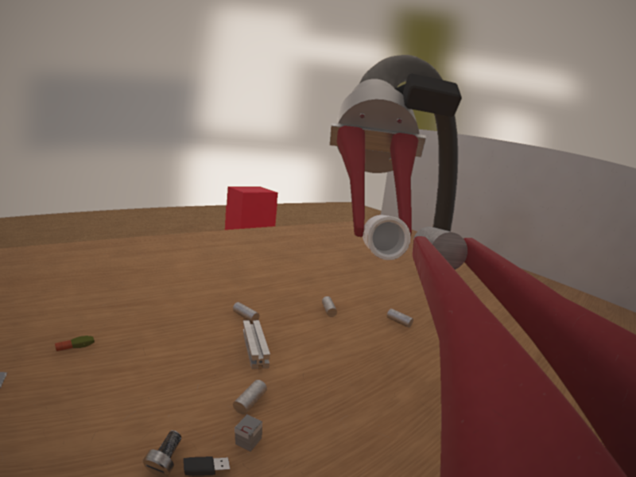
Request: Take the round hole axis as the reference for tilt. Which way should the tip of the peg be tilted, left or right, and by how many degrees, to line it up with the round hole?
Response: Left, 3 degrees
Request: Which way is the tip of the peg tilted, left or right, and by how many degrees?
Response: Right, 3 degrees
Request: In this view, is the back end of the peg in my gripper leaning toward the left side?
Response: Yes
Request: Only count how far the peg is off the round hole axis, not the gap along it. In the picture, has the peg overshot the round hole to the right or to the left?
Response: It has overshot to the right.
